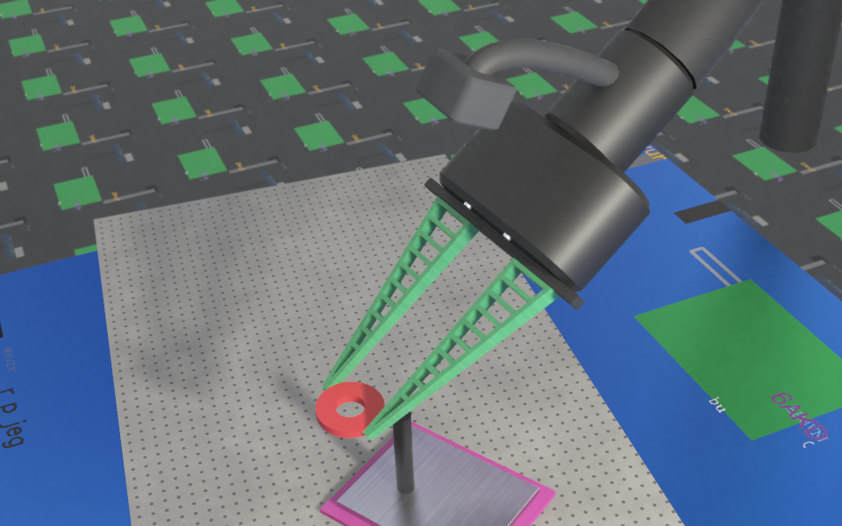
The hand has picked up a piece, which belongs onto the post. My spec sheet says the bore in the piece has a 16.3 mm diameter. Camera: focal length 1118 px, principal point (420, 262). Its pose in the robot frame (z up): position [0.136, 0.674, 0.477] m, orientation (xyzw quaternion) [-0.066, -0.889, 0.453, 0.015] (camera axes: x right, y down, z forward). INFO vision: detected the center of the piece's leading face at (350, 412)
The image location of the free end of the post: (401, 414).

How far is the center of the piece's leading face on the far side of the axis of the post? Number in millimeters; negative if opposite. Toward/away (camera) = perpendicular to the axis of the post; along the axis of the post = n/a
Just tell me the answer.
-16.5

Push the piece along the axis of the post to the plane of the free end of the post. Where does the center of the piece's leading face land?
(353, 439)

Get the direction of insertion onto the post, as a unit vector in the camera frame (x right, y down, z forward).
[0.03, 0.81, 0.59]

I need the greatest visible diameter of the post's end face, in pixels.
19

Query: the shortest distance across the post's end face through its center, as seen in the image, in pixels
13

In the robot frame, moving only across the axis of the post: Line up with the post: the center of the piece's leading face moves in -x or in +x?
-x

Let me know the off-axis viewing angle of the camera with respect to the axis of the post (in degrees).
46

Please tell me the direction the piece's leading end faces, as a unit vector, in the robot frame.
[0.03, -0.05, -1.00]

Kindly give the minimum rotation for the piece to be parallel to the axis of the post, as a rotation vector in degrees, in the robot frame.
[3, 2, 0]

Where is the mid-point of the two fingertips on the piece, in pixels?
(346, 412)

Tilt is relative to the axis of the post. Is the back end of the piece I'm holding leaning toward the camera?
Yes.

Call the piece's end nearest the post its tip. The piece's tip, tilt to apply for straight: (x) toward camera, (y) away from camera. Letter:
x

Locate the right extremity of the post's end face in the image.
(411, 413)

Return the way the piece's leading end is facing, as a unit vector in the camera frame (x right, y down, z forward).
[0.00, 0.78, 0.63]
